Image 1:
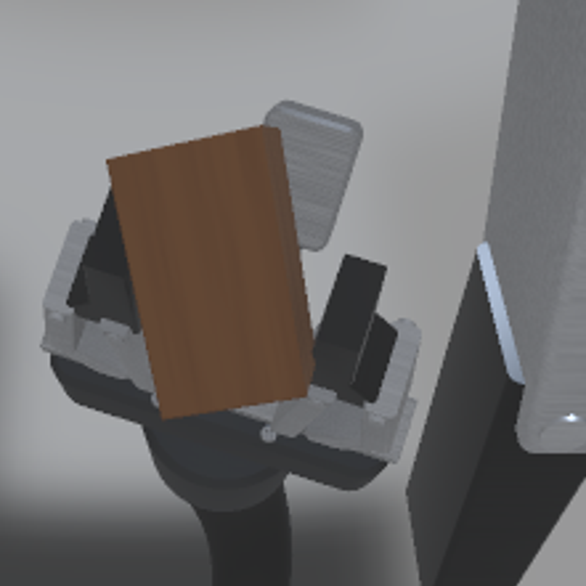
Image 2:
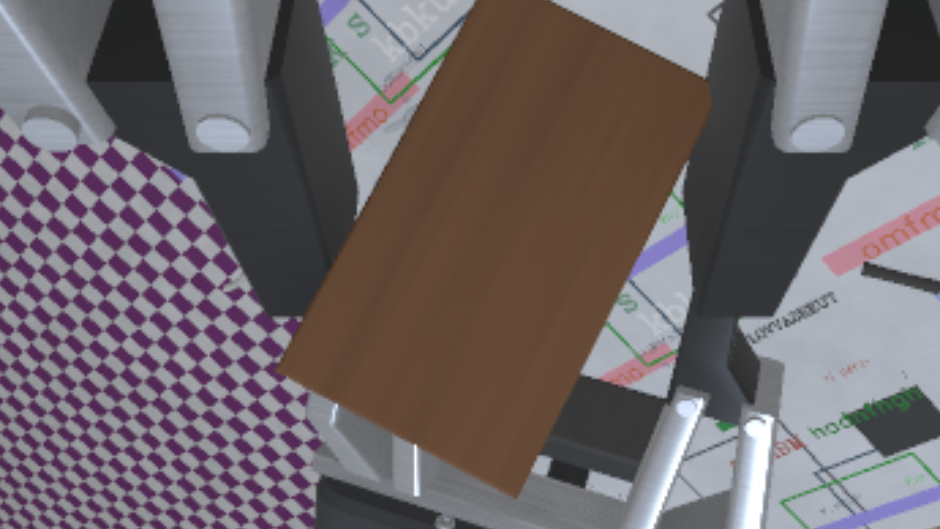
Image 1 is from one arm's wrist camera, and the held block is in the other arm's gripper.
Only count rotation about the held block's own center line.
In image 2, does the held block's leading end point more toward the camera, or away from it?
away

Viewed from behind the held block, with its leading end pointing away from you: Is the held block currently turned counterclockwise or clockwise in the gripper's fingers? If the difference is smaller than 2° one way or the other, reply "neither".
clockwise

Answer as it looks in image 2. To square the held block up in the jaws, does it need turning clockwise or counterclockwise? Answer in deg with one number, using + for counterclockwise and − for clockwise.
27.4

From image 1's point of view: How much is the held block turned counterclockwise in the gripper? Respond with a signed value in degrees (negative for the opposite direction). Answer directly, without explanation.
27.4
